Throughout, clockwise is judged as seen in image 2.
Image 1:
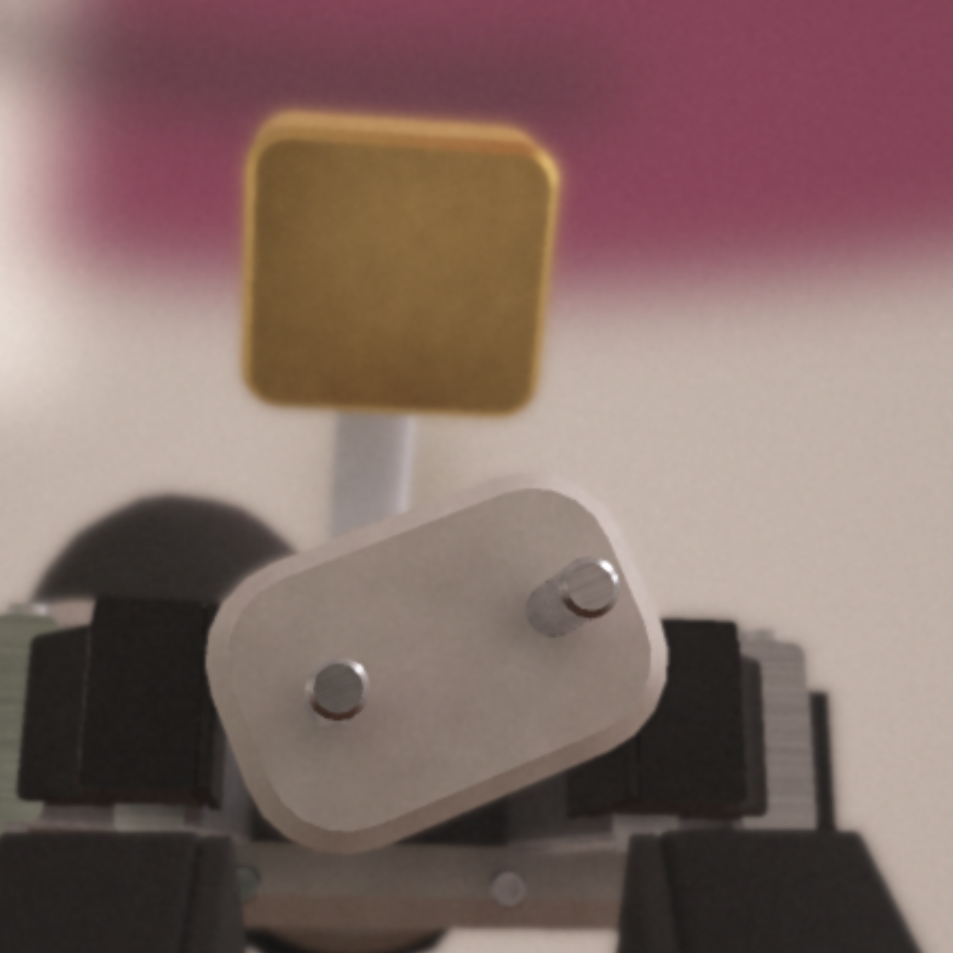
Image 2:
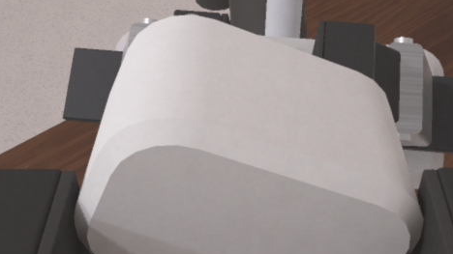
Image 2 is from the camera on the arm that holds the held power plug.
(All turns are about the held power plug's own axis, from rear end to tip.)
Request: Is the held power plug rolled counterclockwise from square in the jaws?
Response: No
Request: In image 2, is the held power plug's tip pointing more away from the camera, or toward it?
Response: Away
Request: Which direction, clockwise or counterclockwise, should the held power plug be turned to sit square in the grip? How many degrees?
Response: Counterclockwise, 24°
